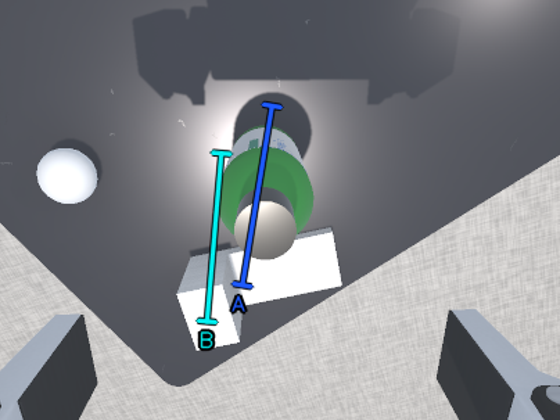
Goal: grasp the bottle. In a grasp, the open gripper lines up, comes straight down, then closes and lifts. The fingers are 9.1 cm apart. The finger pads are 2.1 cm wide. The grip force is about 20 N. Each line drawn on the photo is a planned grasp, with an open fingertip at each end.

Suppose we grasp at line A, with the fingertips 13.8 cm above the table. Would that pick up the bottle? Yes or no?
Yes
